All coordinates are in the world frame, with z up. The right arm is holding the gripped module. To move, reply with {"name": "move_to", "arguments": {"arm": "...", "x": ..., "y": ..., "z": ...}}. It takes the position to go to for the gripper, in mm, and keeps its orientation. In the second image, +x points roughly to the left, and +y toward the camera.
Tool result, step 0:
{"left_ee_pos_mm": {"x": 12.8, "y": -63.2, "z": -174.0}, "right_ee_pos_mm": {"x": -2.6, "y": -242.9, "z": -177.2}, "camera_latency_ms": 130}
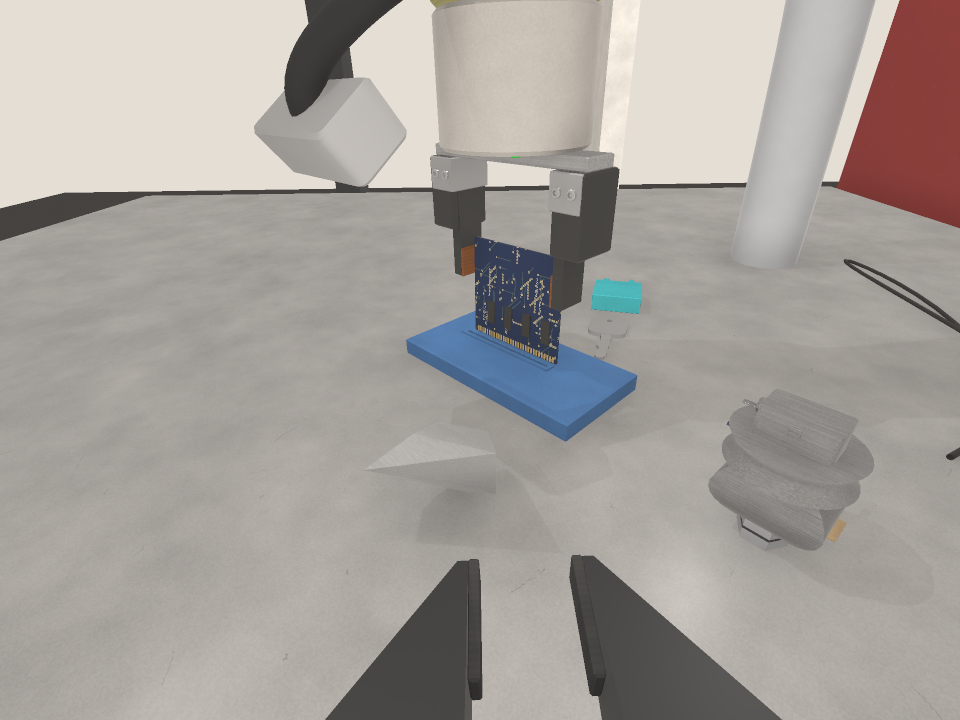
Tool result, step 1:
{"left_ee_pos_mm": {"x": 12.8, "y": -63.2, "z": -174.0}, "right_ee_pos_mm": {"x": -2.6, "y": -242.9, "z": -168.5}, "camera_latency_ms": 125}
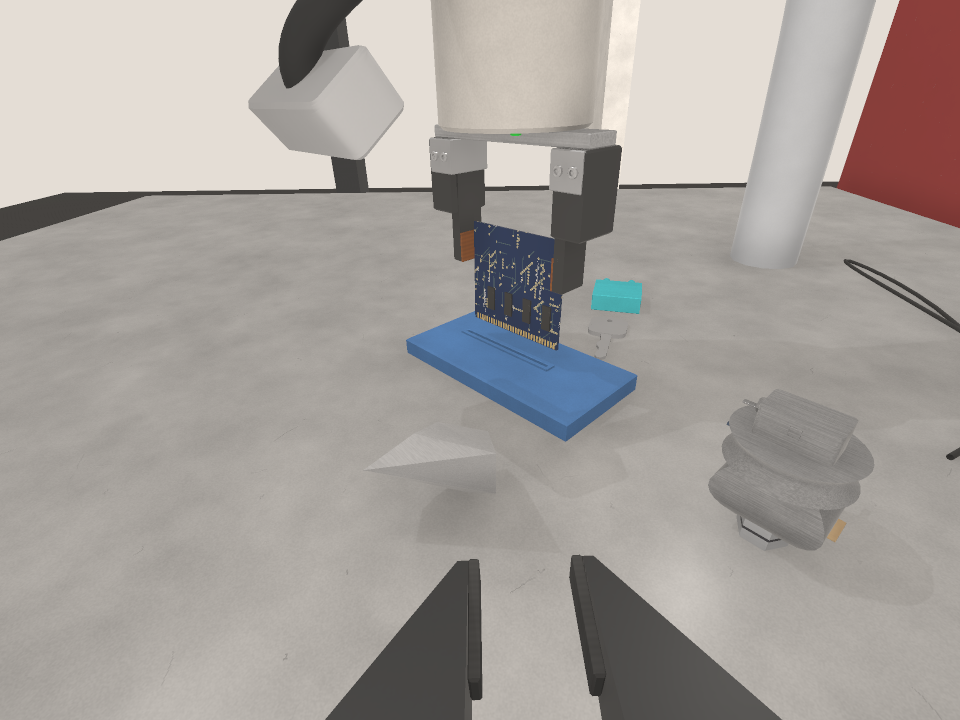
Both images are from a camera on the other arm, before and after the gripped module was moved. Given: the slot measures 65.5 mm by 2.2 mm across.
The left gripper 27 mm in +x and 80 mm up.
{"name": "move_to", "arguments": {"arm": "left", "x": 39.8, "y": -63.2, "z": -94.0}}

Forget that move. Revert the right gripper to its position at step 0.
{"name": "move_to", "arguments": {"arm": "right", "x": -2.6, "y": -242.9, "z": -177.2}}
